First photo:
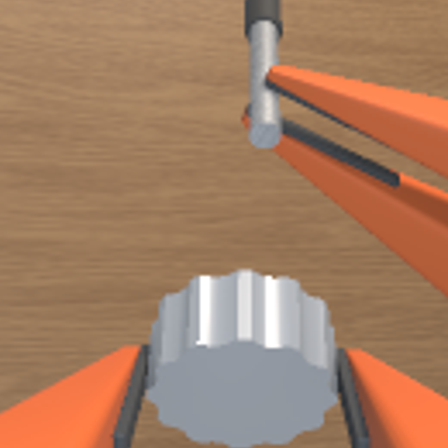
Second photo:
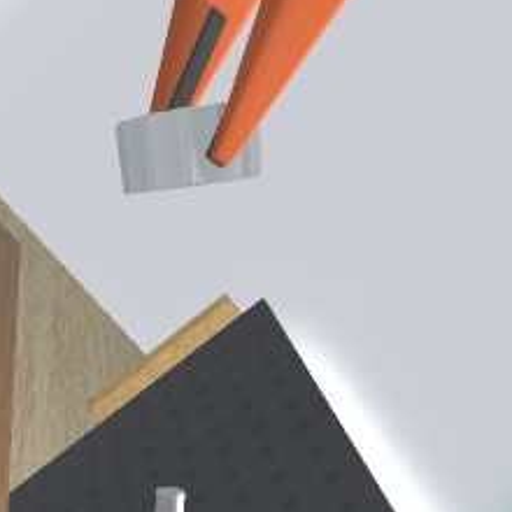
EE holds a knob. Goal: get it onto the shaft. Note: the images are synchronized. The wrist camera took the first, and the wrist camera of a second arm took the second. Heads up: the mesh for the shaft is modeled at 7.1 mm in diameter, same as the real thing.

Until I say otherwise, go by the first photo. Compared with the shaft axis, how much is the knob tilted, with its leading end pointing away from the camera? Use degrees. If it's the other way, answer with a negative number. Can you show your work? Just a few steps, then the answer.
Leading end at (242, 330)
10 mm back along its center line: (241, 377)
If it were straight, that would be at (242, 370)
The difference has a component of 7.2 px away from the camera
At about 4.33 px/mm, that's 7.2 / 4.33 = 1.7 mm
Its rear end leans asin(1.7 / 10) = 10° that way, so its leading end points toward the camera
So: -10

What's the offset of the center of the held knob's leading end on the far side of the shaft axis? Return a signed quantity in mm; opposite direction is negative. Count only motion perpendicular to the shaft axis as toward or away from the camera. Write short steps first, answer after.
The first photo: leading end at (242, 330), shaft at (264, 135)
The second photo: leading end at (192, 185), shaft at (170, 491)
Let g be the gap along the axis, d the offset away from the first photo's camera, and s the offset to the right in the first photo
s ≈ -4.3 mm
In the first photo it looks 32.8 mm out along the axis: 0.53 g + 0.85 d + 0.01 s = 32.8
In the second photo it looks 68.9 mm out along the axis: 0.96 g - 0.13 d - 0.26 s = 68.9
Solving: g = 69.9 mm, d = -5.0 mm
So: -5.0

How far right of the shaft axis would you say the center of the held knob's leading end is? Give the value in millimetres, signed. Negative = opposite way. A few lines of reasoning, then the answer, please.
Leading end at (242, 330), shaft at (264, 135)
Gap along the axis ≈ 70.1 mm
Pushed straight on, it lands at (245, 115)
Its miss has a component of 19.5 px left
Scale that way ≈ 4.54 px/mm
Offset = 19.5 / 4.54 = 4.3 mm
So: -4.3
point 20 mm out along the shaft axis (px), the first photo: (265, 187)
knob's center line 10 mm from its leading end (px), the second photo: (187, 136)
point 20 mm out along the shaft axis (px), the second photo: (173, 410)
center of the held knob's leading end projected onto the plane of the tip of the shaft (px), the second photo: (181, 484)

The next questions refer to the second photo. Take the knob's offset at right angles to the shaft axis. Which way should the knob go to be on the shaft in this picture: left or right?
left

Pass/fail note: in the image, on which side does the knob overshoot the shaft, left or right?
Right

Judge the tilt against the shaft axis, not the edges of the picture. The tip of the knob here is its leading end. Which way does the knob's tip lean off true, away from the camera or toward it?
Away
